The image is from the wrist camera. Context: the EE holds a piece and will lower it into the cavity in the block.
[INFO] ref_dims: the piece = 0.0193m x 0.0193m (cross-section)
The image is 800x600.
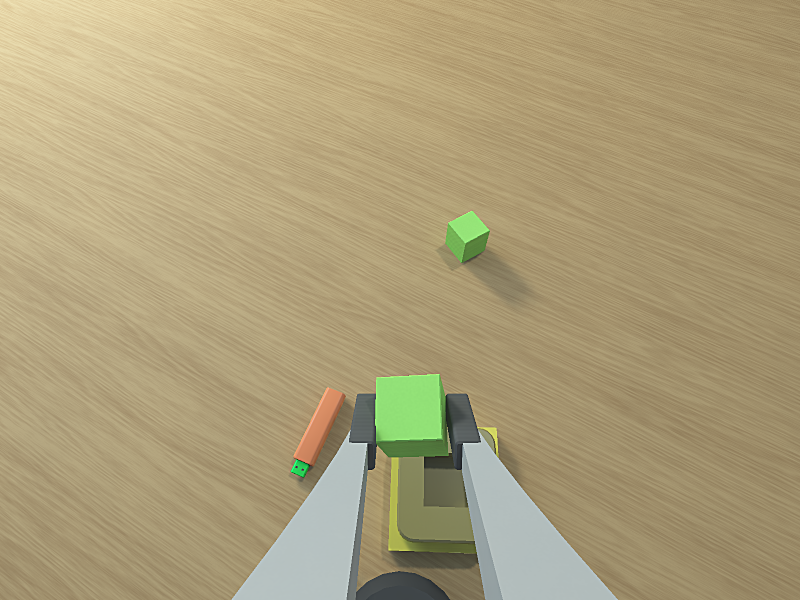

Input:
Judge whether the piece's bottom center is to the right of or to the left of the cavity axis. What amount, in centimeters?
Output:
Left, 1.81 cm
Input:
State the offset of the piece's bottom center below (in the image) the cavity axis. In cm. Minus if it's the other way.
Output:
-0.41
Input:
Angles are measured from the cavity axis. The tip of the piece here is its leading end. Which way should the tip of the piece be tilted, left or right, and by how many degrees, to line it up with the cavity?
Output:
Left, 9 degrees
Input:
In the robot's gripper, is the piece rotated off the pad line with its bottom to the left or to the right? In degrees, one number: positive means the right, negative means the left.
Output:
9
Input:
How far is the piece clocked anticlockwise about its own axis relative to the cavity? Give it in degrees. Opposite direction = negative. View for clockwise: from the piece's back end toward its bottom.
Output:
2
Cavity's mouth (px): (449, 479)
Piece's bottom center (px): (417, 426)
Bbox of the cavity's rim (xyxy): [423, 452, 476, 507]
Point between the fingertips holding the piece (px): (412, 405)
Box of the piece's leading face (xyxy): [388, 397, 448, 457]
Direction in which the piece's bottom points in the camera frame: [0.16, 0.48, 0.86]
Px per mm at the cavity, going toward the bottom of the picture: 2.2
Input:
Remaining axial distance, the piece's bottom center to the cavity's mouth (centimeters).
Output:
Can't tell exactly when looking along the axis: about 7.10 to 9.70 cm. A look from the side would help.
